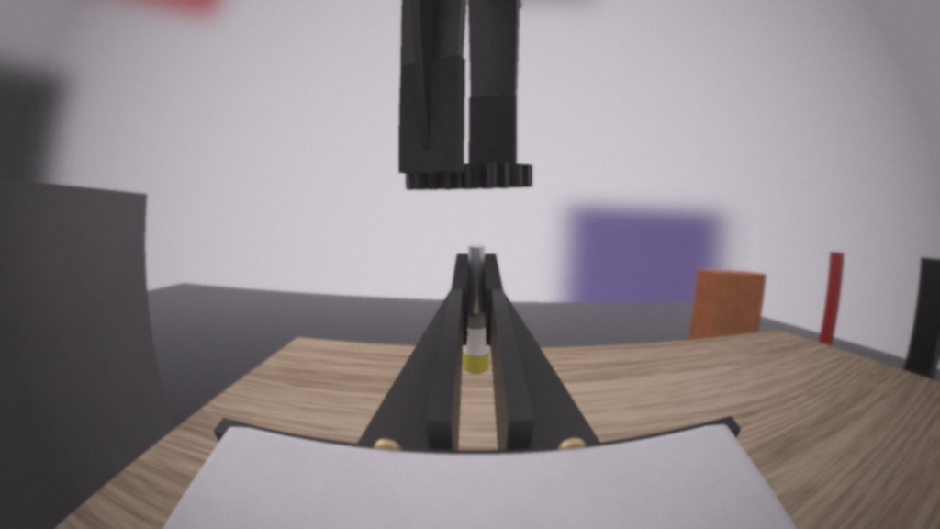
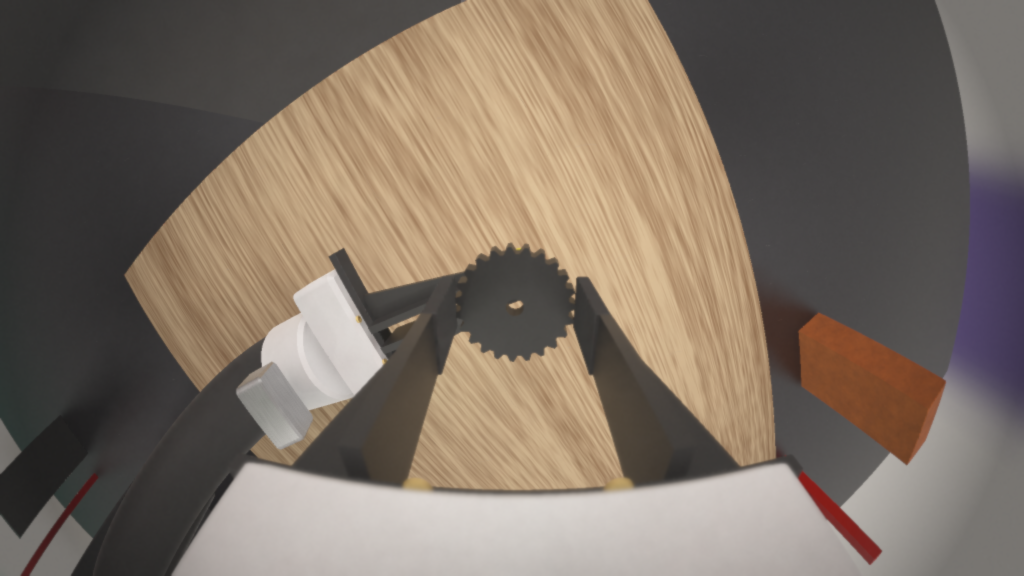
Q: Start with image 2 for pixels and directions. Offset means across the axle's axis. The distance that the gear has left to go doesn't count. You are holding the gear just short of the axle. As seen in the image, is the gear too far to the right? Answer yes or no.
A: No
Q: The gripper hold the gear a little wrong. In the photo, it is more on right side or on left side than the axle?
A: Left side
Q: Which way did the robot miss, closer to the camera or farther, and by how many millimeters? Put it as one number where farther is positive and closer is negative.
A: -2.3 mm
